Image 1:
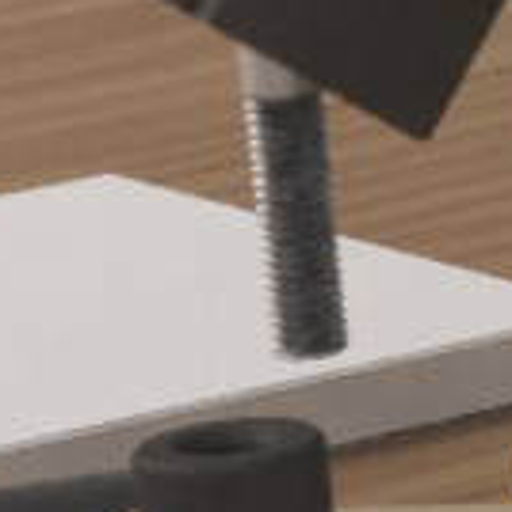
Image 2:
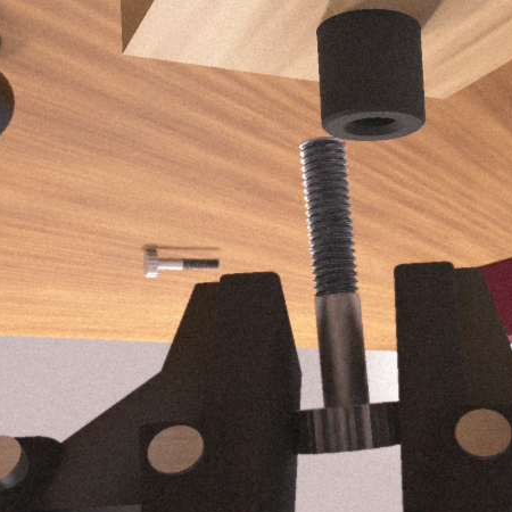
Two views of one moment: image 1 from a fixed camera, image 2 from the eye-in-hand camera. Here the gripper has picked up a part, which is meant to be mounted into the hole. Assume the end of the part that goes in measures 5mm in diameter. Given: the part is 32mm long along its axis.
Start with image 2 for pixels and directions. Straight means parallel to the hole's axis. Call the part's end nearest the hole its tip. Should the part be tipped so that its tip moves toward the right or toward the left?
Its tip should move toward the right.

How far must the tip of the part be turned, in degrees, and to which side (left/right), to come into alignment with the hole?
2 degrees, right
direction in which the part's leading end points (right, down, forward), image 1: [0.09, 0.93, 0.36]
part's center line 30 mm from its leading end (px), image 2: x=348, y=424
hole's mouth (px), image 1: x=227, y=440
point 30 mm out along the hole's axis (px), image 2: x=388, y=389
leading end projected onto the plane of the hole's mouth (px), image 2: x=321, y=110

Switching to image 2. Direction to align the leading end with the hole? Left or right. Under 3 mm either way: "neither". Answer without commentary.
right

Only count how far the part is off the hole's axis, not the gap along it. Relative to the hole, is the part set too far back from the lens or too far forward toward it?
Too far forward toward the lens, 6.5 mm.

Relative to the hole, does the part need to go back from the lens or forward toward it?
Back from the lens, 6.5 mm.
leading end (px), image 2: x=322, y=142
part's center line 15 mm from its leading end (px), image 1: x=285, y=113
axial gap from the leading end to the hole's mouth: 3.5 mm
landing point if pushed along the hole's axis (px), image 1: x=317, y=405
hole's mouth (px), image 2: x=373, y=127
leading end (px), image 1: x=310, y=351

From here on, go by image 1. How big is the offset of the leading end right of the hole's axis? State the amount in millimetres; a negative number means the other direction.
5.7

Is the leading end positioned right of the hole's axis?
yes

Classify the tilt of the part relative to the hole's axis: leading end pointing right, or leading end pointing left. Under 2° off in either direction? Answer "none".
none
